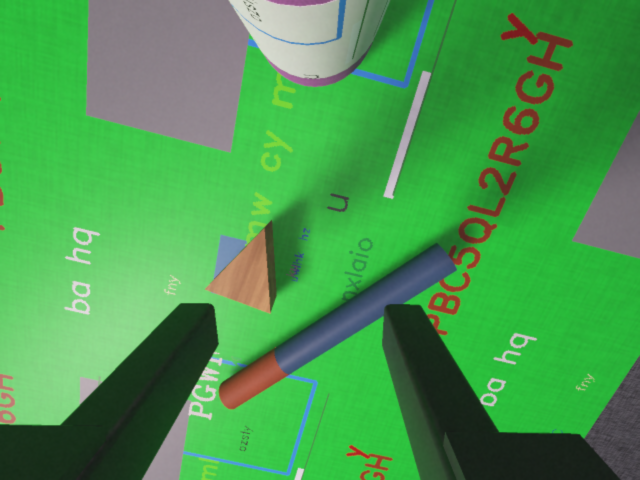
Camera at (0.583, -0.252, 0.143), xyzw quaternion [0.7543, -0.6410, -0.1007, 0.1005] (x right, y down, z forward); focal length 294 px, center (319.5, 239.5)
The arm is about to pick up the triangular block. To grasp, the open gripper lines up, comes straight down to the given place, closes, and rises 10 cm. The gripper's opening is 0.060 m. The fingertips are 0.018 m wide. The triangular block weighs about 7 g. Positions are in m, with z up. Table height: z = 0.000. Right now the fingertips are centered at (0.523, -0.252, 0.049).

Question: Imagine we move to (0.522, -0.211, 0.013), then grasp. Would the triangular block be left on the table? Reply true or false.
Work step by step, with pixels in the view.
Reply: Open fingertips: (160, 272) and (284, 272)
Their height above the table: 0.013 m
Way in: clear.
The fingers overlap it by 0.006 m from their tips.
Width at the pads: 0.029 m
Once gripped, the pads press on it head-on.
Weight: about 7 g
Center of mass: (251, 270), 0.003 m horizontally from the middle of where it's gripped
The pads can hold that.
Answer: false

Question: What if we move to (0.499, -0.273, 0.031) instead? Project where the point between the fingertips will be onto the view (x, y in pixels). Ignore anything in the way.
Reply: (344, 355)

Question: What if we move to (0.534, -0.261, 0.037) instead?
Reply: (330, 287)

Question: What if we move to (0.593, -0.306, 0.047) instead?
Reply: (508, 151)

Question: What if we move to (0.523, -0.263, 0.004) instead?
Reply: (330, 279)

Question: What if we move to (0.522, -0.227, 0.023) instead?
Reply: (251, 286)

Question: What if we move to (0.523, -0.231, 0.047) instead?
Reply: (244, 313)

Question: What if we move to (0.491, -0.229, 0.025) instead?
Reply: (247, 347)
